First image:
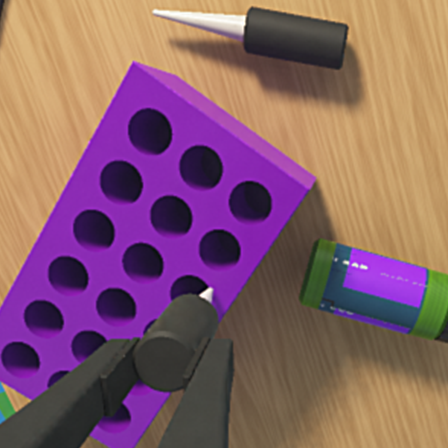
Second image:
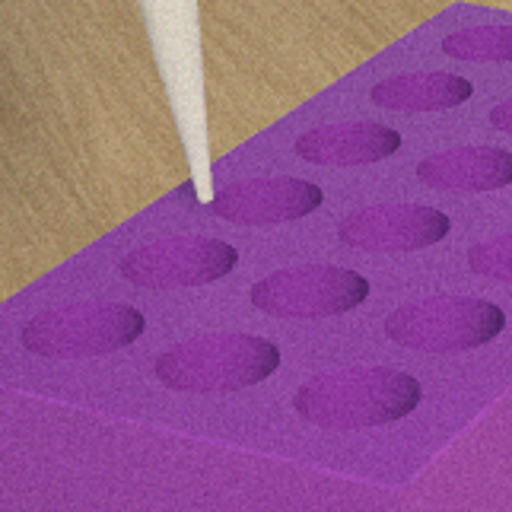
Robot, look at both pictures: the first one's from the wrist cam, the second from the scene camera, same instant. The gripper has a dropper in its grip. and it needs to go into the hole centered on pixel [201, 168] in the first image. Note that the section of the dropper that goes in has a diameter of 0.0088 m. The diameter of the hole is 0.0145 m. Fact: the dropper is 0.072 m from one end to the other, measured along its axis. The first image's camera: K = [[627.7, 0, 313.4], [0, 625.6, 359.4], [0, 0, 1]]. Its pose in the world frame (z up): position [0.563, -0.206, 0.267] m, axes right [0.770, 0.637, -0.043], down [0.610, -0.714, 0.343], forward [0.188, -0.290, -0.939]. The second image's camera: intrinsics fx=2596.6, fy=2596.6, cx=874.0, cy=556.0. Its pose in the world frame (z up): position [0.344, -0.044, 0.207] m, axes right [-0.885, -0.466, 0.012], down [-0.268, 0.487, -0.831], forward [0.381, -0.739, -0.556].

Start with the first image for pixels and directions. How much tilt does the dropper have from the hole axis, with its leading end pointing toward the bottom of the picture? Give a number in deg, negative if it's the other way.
0

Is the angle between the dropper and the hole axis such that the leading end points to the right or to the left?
left

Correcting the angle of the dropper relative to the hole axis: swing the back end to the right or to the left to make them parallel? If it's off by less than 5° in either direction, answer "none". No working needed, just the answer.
none

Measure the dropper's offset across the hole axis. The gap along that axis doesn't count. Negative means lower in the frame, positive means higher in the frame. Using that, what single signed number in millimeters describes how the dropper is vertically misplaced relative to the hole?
-40.4 mm

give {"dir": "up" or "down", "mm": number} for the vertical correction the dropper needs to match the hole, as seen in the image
{"dir": "up", "mm": 40.4}

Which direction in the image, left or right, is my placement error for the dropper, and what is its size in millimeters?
Right, 1.3 mm

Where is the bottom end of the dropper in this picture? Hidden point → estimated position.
(210,290)

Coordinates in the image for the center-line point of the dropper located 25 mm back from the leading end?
(198,310)

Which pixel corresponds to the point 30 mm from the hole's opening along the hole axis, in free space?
(178,174)

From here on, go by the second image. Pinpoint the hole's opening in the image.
(217,362)

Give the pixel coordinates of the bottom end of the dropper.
(205,198)

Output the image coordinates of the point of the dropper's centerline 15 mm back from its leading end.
(185,91)

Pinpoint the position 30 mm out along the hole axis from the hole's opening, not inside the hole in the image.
(183,126)

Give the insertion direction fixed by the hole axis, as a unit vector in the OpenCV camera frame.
[-0.01, 0.83, 0.56]

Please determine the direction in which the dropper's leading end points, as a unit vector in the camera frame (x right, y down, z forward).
[0.03, 0.83, 0.56]

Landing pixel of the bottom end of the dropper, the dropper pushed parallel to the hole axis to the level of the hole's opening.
(207,212)

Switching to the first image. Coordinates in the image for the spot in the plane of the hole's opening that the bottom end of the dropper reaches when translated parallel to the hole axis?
(211,289)
